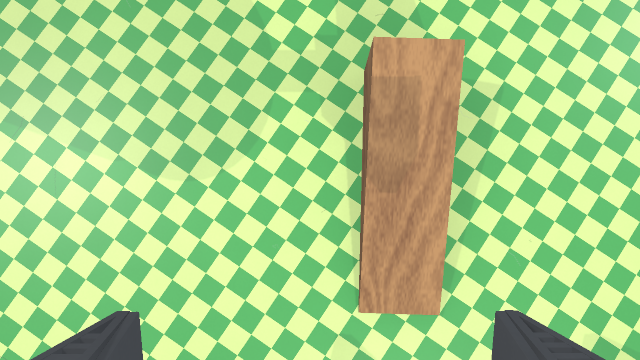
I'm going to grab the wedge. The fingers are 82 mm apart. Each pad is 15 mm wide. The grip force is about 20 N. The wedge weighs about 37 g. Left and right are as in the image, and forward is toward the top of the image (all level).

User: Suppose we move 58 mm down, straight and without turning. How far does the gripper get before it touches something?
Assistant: All the way

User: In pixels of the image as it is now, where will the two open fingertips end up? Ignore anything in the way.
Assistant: [197, 307] and [437, 307]

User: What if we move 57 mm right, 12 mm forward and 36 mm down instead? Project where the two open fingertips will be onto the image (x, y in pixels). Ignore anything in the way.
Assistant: [368, 276] and [638, 275]

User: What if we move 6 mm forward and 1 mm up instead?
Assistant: [143, 315] and [493, 314]

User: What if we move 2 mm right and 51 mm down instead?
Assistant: [198, 310] and [447, 309]
